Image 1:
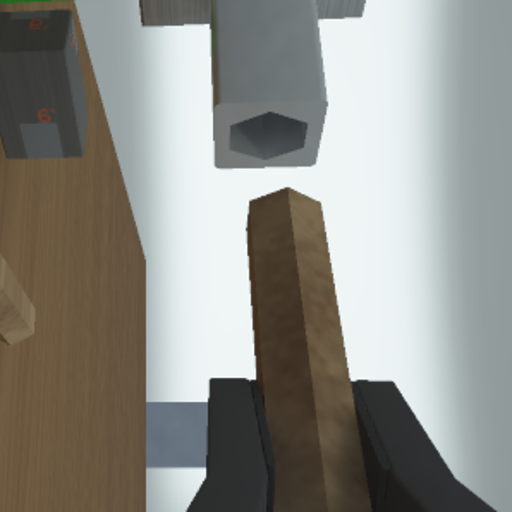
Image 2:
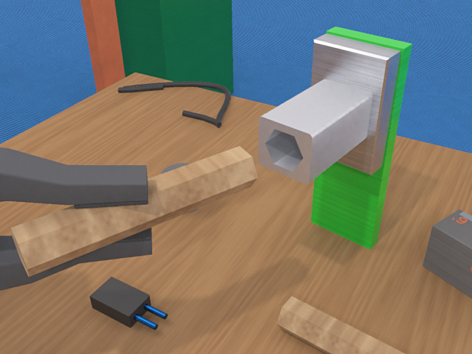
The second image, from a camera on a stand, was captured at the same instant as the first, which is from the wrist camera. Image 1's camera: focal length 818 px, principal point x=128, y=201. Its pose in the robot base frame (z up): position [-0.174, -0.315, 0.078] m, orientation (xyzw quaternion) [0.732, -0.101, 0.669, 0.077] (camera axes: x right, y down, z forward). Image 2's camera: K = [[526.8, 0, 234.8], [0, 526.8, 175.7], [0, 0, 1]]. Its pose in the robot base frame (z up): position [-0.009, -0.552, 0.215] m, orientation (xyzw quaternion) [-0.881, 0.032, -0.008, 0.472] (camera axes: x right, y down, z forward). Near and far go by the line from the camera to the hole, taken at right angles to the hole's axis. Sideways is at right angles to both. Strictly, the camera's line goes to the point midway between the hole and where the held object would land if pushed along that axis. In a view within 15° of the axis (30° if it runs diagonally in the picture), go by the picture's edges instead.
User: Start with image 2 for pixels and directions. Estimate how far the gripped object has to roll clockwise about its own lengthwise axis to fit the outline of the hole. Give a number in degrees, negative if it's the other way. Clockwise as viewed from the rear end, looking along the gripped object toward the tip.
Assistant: -4
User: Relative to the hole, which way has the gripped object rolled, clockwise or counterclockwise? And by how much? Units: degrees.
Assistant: clockwise, 4°
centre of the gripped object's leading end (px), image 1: x=282, y=215
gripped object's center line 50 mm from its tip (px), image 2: x=136, y=208
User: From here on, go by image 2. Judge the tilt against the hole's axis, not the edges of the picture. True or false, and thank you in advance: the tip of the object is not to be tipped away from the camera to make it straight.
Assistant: False
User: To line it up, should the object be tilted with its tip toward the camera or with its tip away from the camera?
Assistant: Tilt it 11° with its tip away from the camera.
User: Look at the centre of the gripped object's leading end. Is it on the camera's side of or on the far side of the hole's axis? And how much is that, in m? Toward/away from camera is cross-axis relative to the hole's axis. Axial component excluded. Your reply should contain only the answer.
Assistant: far side, 0.0008 m
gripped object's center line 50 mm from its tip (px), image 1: x=305, y=412
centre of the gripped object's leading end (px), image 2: x=245, y=166
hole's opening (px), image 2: x=283, y=150
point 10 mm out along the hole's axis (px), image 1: x=270, y=172
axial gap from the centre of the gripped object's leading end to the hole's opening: 0.0234 m
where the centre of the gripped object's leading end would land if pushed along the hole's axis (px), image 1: x=276, y=129
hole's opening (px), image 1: x=267, y=136
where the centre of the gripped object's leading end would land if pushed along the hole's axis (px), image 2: x=278, y=144
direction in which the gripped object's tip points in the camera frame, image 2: [0.83, -0.32, 0.45]
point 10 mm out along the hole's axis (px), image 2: x=270, y=159
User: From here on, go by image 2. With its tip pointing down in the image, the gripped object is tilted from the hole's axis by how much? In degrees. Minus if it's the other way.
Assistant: 11
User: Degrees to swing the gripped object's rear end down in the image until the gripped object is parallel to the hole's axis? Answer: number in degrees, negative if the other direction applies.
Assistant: 11
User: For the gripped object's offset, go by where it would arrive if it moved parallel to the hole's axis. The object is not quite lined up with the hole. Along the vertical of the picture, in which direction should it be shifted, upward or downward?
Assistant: Downward
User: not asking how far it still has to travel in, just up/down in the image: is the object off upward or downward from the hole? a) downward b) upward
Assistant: b
